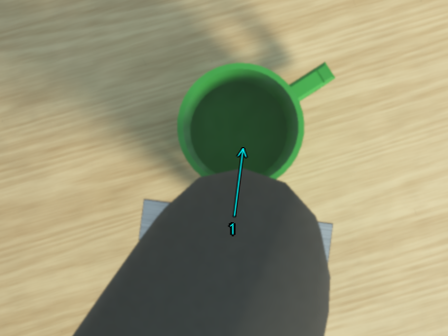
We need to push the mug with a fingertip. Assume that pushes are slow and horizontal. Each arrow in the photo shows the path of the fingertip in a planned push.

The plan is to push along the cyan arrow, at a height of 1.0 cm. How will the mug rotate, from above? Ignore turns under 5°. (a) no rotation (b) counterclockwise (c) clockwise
a
